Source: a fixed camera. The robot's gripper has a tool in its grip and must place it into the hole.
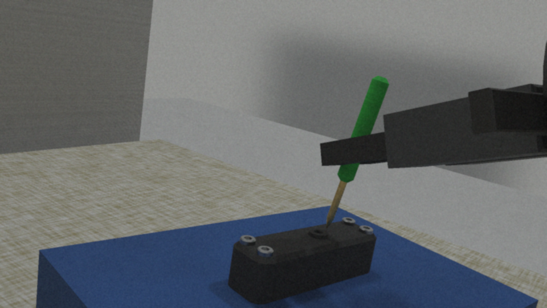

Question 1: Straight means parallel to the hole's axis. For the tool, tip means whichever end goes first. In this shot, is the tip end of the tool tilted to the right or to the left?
It's tilted to the left.
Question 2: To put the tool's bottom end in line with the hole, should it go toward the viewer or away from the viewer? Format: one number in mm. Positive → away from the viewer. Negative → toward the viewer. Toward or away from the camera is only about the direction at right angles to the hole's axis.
+0.7
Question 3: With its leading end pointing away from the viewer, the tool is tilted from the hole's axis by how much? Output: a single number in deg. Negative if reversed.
-3.7
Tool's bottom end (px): (326, 228)
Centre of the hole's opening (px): (318, 231)
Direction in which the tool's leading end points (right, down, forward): [-0.32, 0.93, 0.18]
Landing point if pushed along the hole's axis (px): (325, 233)
